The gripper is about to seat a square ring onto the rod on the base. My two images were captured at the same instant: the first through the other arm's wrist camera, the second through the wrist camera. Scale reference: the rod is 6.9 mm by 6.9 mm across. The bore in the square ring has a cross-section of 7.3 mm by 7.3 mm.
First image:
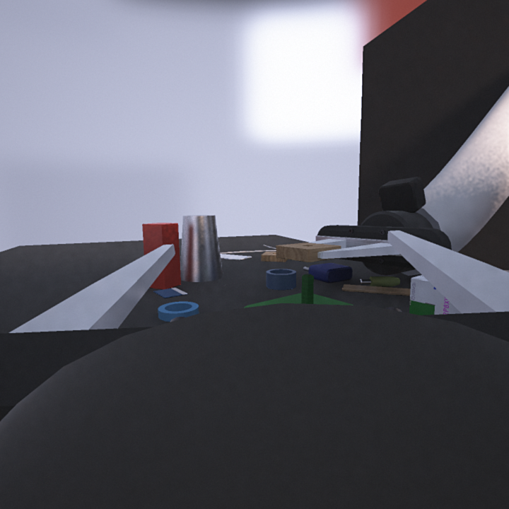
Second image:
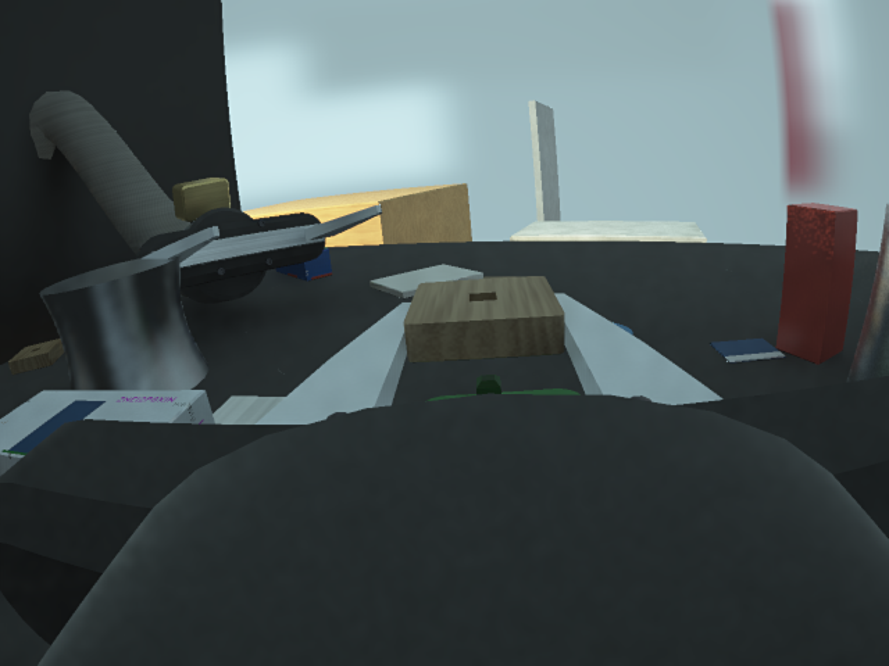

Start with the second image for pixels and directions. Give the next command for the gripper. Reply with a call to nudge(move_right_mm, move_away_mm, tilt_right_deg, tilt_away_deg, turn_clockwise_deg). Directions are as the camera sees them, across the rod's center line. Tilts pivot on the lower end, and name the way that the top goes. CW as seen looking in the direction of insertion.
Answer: nudge(0.0, 0.0, -1, 1, 1)
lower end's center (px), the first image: (307, 257)
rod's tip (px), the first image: (307, 274)
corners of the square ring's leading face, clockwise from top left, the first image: (274, 257), (307, 253), (341, 257), (308, 262)
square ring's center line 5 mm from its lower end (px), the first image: (308, 251)
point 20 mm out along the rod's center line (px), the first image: (308, 250)
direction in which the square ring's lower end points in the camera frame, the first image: [0.01, 0.99, 0.13]
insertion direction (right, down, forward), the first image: [0.01, 0.99, 0.15]
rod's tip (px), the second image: (488, 377)
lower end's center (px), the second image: (484, 331)
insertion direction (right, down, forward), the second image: [0.09, 0.95, 0.31]
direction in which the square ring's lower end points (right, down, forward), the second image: [0.08, 0.94, 0.33]
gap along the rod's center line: 13.8 mm
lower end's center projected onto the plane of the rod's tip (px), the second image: (488, 377)
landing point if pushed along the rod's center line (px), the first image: (307, 274)
